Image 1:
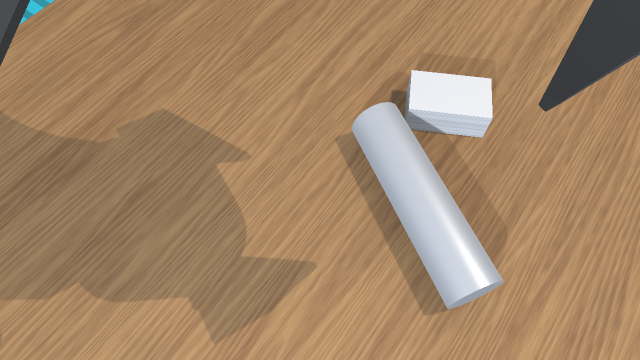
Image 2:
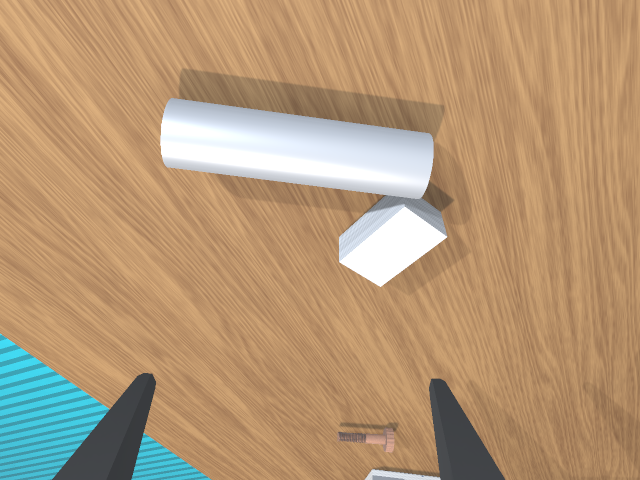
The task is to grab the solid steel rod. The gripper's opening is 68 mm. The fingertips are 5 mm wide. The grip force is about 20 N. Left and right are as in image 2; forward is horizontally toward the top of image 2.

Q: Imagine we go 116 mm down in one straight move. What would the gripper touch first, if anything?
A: The solid steel rod
